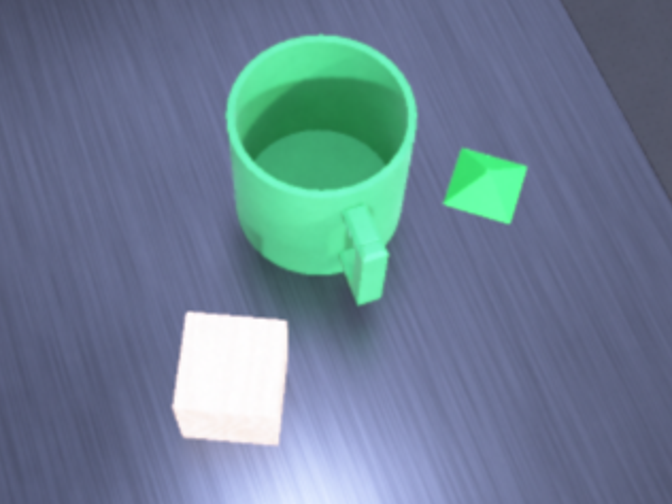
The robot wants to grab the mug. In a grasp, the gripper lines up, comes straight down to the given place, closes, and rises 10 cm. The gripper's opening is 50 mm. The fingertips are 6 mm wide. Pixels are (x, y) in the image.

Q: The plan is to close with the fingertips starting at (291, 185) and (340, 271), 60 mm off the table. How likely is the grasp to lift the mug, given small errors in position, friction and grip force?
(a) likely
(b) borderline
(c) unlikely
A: a
